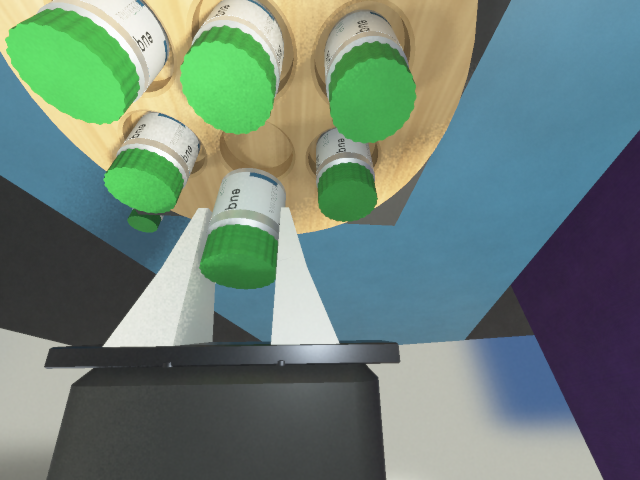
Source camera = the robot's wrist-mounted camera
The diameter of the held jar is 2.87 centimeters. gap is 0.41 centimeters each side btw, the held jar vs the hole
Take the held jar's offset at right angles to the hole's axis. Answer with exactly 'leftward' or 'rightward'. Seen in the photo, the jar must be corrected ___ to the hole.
leftward
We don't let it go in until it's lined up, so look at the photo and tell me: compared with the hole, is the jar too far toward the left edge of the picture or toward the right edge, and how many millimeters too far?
Toward the right edge, 2.2 mm
